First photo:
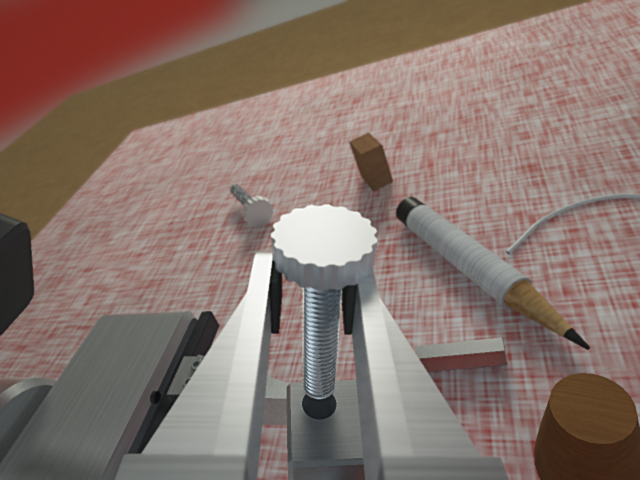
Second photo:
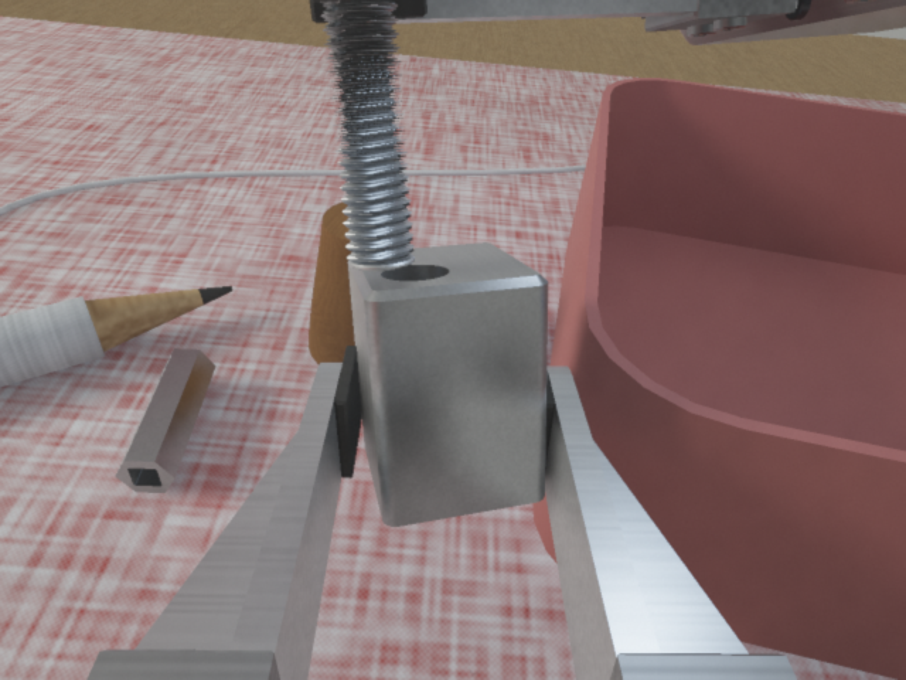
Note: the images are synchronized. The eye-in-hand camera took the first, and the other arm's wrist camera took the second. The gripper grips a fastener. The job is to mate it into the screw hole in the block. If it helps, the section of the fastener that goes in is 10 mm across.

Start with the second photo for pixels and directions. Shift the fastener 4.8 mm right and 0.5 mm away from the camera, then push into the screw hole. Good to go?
Yes. It's already straight, so go ahead.
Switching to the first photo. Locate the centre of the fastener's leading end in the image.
[318, 386]
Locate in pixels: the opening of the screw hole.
[319, 403]
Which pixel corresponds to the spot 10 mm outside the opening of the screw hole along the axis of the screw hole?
[320, 383]
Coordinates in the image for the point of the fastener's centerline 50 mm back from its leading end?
[323, 255]
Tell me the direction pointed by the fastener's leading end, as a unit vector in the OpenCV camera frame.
[-0.02, 0.81, 0.59]
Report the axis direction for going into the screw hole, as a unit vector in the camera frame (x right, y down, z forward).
[-0.03, 0.80, 0.60]
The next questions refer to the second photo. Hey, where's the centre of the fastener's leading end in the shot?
[382, 263]
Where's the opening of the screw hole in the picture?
[415, 272]
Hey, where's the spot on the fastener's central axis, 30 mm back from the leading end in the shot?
[361, 37]
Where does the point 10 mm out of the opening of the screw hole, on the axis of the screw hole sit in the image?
[411, 204]
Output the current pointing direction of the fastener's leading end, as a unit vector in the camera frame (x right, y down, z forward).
[0.05, 0.94, 0.35]
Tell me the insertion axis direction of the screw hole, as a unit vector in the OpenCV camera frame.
[0.04, 0.94, 0.34]
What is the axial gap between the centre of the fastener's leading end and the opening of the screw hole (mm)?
1.7 mm
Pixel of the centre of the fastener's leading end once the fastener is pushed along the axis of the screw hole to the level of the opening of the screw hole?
[382, 275]
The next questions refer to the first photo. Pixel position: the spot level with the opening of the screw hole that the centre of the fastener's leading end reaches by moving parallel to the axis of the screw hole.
[318, 389]
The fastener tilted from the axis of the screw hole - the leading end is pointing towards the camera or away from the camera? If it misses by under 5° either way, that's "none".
none
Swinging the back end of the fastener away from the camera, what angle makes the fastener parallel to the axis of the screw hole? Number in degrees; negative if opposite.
-0.9
